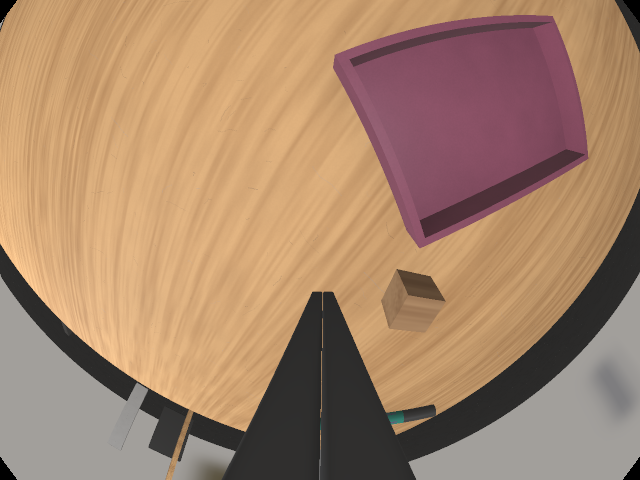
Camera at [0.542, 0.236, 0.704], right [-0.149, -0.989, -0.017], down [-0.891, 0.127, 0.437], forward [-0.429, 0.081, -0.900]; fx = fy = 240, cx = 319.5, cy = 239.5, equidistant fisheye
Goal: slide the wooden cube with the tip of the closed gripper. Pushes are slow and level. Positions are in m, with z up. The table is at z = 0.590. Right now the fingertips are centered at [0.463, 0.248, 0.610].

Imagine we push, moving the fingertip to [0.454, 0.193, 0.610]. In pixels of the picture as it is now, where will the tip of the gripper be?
[425, 299]

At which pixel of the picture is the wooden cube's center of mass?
[411, 301]

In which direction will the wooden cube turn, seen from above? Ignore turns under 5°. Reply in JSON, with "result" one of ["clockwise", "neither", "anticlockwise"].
{"result": "clockwise"}

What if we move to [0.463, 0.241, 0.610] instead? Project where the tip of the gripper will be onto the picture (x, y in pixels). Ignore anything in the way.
[338, 299]

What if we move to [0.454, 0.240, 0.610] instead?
[340, 312]
